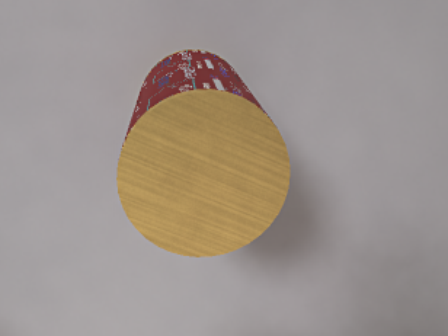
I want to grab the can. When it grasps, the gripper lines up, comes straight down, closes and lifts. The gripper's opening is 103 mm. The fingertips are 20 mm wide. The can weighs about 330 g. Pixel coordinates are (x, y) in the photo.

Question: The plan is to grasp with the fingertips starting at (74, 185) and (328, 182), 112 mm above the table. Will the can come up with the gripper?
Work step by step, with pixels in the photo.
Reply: Way in: clear.
The fingers overlap it by 10 mm from their tips.
Width at the pads: 65 mm
Once gripped, the pads press on it head-on.
Weight: about 330 g
Center of mass: (196, 137), 4 mm horizontally from the middle of where it's gripped
The pads can hold that.
Answer: Yes.
